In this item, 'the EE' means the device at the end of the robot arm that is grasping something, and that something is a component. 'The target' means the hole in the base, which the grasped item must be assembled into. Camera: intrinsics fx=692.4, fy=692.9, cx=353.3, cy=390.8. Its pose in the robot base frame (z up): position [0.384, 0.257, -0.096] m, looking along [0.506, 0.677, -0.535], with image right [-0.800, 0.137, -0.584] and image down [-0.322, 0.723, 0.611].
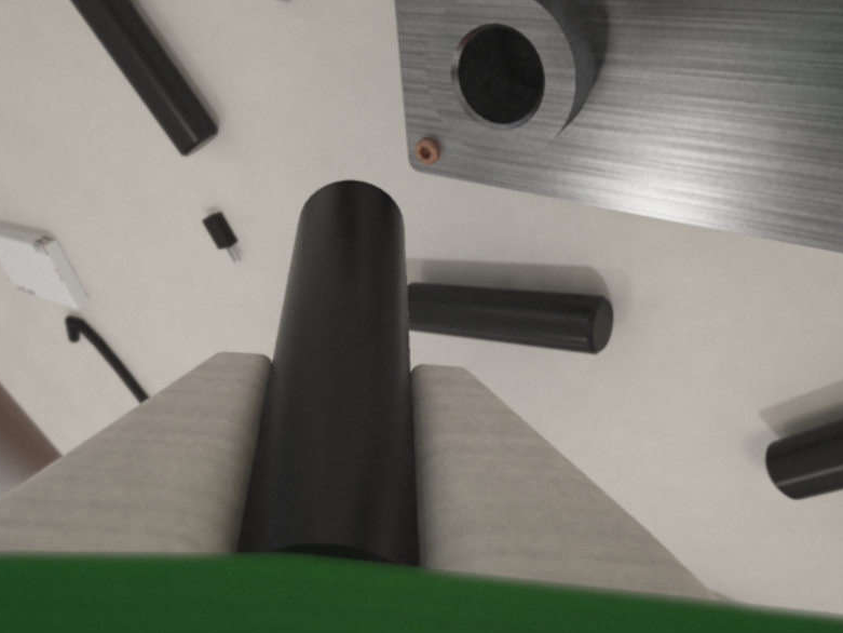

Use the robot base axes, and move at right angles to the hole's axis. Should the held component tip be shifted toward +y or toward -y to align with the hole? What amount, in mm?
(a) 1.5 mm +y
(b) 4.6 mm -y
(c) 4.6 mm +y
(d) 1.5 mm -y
b

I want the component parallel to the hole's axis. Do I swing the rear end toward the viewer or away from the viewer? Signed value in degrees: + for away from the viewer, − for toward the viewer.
29

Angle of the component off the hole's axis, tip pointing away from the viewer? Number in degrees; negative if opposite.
29

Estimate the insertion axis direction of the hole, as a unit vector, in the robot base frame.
[0.00, 0.00, -1.00]

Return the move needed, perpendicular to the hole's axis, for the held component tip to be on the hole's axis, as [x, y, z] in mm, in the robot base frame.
[0.0, -4.6, 0.0]

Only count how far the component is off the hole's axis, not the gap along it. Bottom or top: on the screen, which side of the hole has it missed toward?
bottom

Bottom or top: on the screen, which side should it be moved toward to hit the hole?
top

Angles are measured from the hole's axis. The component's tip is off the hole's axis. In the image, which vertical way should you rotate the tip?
Down

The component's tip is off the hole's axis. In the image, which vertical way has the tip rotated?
Up

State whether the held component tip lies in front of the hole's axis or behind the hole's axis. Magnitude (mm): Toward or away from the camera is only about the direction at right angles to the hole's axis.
2.9 mm behind

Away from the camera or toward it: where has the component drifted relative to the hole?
Away from it

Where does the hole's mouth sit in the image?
(496, 79)

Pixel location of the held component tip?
(351, 226)

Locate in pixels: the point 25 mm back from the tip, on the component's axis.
(343, 335)

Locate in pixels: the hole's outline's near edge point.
(530, 51)

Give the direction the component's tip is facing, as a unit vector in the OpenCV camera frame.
[0.03, -0.67, 0.74]

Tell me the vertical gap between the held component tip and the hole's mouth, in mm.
42.9

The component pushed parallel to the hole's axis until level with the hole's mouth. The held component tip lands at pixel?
(496, 106)

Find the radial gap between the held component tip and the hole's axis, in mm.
4.6
